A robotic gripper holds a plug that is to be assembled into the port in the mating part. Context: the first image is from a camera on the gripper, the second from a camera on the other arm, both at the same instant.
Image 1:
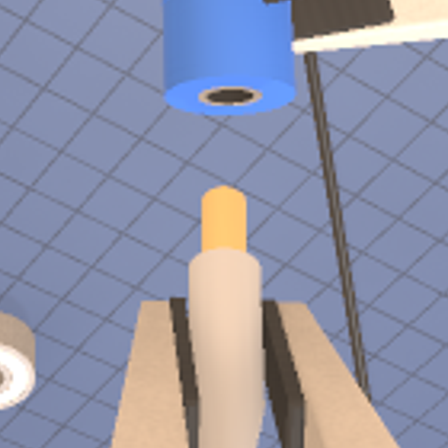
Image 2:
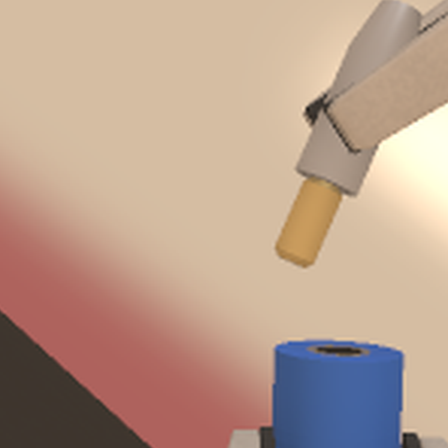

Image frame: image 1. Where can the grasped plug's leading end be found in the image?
[223, 195]
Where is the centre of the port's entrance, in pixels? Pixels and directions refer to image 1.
[229, 96]
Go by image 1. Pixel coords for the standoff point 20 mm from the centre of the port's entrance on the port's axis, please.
[236, 254]
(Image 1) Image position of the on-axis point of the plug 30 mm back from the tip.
[225, 413]
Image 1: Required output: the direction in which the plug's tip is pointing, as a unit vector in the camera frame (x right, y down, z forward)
[0.08, -0.71, 0.70]
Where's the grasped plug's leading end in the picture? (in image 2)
[291, 261]
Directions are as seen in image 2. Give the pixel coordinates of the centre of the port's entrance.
[338, 350]
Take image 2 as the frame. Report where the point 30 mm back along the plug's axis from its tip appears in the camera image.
[383, 49]
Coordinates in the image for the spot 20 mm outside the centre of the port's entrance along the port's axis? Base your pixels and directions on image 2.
[344, 194]
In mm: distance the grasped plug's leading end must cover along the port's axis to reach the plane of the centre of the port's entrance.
11.1 mm
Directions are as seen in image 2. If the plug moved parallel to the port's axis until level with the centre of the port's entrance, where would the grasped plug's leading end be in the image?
[288, 349]
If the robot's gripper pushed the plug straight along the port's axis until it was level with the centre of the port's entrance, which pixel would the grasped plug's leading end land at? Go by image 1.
[220, 111]
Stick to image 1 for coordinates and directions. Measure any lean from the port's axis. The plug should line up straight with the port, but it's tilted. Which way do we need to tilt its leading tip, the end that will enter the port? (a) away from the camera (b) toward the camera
b
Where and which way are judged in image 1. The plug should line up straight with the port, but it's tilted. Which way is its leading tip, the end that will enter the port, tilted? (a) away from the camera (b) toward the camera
a
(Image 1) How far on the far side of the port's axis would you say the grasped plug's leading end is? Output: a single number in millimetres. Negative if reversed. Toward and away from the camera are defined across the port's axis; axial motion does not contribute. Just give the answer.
6.4
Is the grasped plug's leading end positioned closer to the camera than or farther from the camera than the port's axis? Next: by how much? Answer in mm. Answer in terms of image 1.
Farther, 6.4 mm
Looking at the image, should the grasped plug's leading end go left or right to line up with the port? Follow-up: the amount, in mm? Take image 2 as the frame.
Right, 6.5 mm
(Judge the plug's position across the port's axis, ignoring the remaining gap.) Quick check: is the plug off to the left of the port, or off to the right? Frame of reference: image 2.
It's off to the left.
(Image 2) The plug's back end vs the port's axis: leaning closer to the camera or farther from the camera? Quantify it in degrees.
Farther, 8.8 degrees
